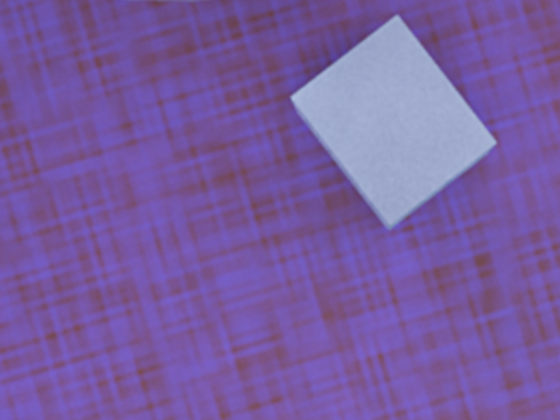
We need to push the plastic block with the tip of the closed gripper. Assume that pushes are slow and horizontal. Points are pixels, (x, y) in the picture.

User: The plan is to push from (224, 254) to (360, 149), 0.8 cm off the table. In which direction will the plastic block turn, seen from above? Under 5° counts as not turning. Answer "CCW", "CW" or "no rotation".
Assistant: no rotation
